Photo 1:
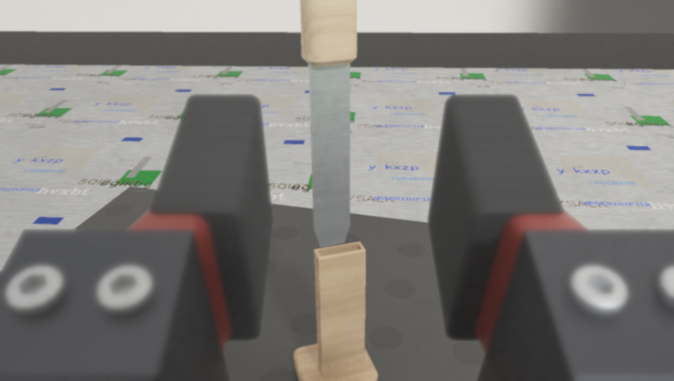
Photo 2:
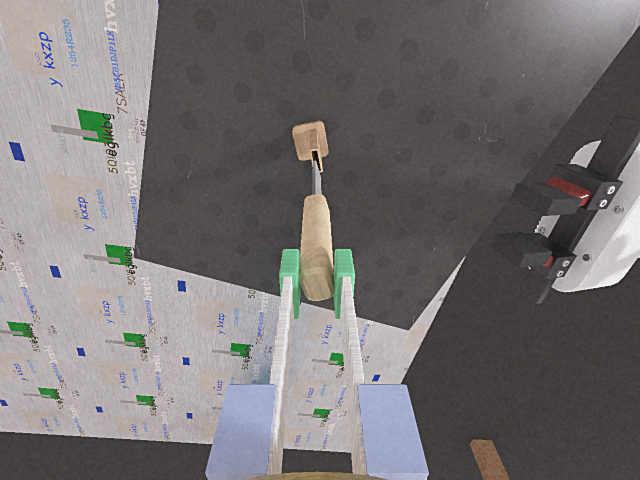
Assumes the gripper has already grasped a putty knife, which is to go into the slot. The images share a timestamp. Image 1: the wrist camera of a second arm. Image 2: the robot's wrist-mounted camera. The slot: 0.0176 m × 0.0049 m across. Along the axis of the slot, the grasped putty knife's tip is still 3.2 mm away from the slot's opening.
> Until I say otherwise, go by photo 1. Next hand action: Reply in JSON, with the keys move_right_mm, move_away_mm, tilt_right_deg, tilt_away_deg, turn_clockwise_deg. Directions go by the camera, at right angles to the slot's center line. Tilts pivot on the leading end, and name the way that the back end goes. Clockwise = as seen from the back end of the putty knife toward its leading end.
{"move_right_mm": 3.1, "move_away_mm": 0.8, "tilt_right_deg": 0, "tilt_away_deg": -2, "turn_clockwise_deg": 5}
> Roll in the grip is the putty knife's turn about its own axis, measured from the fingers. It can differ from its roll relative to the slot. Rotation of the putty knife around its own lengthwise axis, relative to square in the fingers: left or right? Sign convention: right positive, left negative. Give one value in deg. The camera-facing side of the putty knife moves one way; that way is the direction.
16
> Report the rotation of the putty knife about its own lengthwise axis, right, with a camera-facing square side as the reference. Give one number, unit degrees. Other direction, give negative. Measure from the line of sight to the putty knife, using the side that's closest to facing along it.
21
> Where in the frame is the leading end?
[332, 244]
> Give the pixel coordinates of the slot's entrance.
[339, 249]
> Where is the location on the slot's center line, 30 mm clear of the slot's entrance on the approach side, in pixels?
[339, 184]
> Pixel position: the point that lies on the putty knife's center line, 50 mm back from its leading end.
[330, 128]
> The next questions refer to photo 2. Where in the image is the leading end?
[317, 166]
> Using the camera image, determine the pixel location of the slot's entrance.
[316, 161]
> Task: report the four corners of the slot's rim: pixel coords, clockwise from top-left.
[311, 151], [317, 150], [321, 170], [315, 171]
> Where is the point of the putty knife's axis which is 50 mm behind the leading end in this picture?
[317, 190]
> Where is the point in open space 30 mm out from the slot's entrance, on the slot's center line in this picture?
[317, 174]
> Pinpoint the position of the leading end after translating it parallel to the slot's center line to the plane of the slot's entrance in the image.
[316, 164]
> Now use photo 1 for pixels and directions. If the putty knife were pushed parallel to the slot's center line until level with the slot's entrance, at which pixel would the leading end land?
[332, 250]
